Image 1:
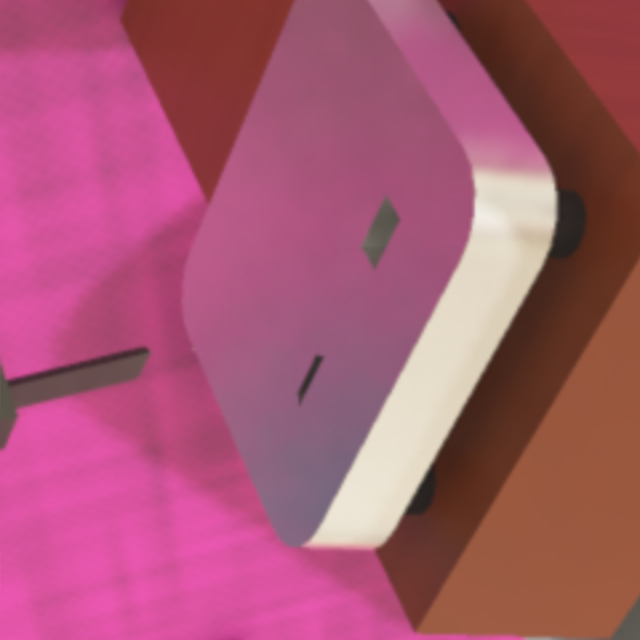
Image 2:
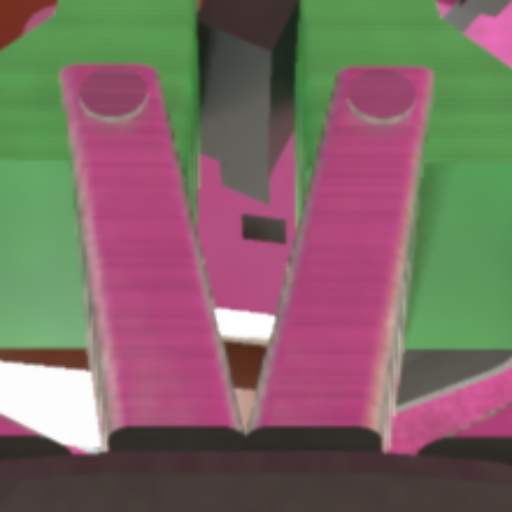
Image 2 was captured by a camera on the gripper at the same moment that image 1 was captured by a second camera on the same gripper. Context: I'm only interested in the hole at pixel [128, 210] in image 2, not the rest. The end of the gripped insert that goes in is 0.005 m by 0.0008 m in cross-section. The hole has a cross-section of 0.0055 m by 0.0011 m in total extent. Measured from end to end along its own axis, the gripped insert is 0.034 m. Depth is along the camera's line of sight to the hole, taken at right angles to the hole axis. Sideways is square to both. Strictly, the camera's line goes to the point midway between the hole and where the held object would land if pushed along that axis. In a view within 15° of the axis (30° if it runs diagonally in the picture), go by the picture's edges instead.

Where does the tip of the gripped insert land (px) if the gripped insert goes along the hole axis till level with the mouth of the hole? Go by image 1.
(378, 375)

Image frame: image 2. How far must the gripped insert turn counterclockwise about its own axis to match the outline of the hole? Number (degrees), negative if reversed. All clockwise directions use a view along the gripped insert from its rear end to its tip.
+24.8

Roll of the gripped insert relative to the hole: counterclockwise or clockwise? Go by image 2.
Clockwise

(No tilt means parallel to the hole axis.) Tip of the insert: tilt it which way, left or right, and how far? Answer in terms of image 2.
12.0° to the left

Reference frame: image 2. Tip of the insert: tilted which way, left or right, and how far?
12.0° to the right

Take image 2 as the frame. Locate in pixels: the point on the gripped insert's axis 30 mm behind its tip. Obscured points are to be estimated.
(248, 31)

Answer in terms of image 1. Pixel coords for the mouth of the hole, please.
(309, 378)

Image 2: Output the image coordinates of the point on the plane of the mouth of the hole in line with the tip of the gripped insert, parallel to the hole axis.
(194, 286)

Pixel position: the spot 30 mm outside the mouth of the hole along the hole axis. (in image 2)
(205, 42)

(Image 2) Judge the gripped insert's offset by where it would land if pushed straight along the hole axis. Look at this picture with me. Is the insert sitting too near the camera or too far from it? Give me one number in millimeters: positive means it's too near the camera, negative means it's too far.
+4 mm

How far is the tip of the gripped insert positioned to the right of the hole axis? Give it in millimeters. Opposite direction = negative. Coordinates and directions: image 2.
+9

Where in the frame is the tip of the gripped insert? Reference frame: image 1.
(142, 360)

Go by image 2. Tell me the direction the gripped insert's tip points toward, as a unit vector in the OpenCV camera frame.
[-0.03, 0.48, 0.88]

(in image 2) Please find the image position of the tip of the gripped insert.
(246, 192)

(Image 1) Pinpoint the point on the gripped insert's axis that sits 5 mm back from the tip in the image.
(76, 377)

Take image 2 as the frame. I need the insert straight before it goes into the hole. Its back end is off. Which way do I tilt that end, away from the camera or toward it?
Away from the camera.

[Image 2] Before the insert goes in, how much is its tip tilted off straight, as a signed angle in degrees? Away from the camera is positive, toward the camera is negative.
+12.8°

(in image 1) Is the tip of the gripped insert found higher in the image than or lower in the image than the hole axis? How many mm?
0 mm
